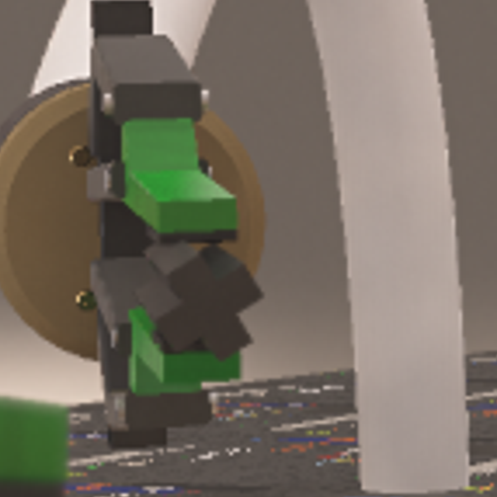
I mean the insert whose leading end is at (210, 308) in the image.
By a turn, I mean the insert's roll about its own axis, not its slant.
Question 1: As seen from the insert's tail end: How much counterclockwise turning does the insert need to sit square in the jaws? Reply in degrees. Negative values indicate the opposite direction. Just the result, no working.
29.7
